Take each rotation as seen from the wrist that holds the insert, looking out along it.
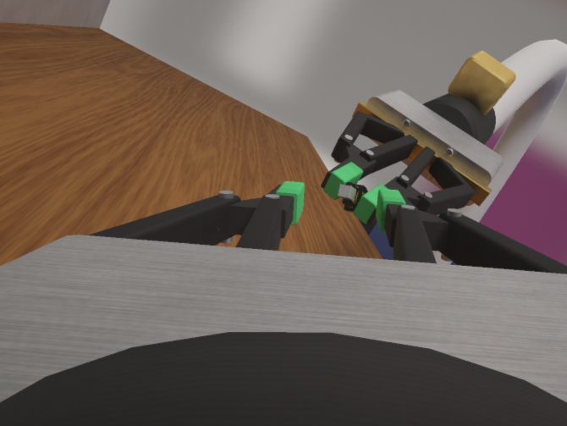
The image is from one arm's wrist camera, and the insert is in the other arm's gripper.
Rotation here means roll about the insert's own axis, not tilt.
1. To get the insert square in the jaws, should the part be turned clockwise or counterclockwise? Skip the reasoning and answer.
Counterclockwise
